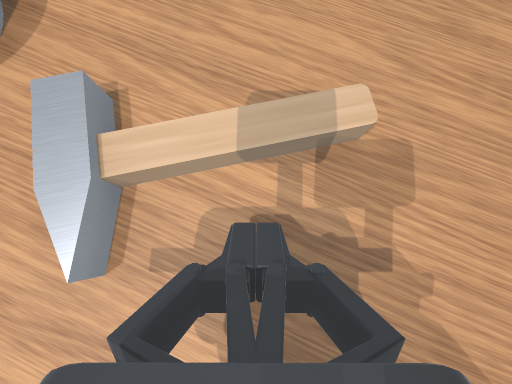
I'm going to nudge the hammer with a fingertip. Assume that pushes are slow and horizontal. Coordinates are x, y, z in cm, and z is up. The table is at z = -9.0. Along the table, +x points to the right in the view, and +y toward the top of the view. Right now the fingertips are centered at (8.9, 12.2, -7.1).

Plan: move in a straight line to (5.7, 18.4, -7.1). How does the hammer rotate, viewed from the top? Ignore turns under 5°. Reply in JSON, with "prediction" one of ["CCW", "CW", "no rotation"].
{"prediction": "CCW"}

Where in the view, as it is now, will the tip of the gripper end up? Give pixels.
(198, 124)

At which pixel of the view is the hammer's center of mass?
(94, 157)

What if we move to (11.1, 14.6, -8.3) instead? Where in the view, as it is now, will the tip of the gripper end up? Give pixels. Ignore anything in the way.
(294, 196)

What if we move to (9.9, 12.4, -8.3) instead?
(274, 234)

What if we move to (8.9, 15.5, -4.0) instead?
(255, 153)

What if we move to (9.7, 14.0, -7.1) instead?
(271, 203)

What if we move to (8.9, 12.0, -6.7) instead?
(256, 242)

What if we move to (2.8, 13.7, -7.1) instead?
(136, 209)
